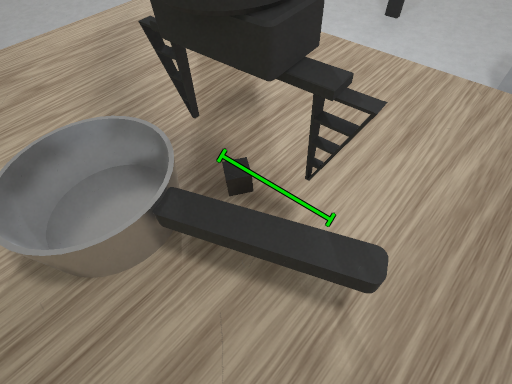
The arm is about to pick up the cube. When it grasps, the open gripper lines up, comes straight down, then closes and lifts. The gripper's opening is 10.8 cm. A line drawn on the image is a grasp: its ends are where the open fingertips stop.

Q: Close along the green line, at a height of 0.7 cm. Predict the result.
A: A finger catches its edge, and pushes it aside.
